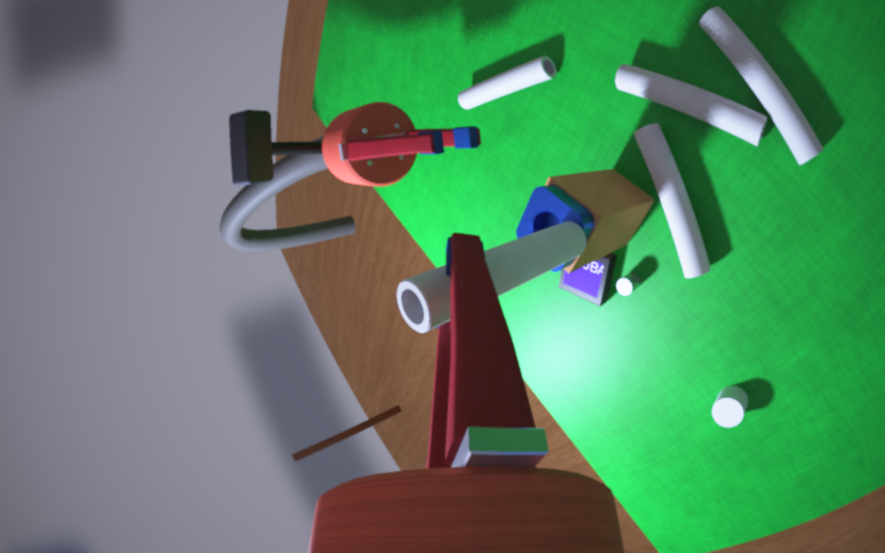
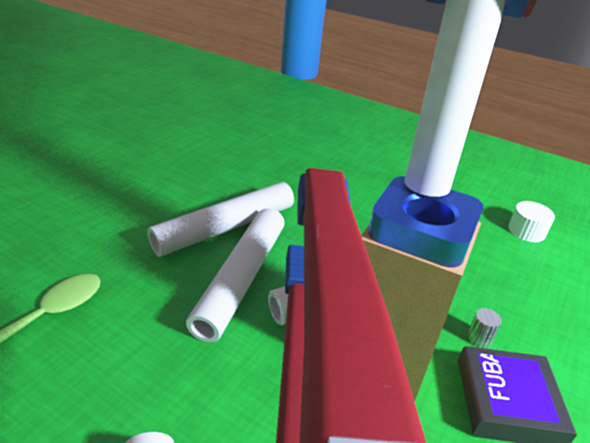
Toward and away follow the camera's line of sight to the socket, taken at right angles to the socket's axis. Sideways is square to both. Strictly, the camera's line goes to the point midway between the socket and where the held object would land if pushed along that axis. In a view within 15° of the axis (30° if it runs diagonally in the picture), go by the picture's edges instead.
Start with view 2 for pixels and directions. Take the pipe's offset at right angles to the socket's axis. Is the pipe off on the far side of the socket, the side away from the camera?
Yes
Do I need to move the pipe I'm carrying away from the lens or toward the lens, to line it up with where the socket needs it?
I need to move it toward the lens.
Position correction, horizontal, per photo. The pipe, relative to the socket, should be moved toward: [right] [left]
Right
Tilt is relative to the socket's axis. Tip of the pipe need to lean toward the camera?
No
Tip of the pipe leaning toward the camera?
Yes
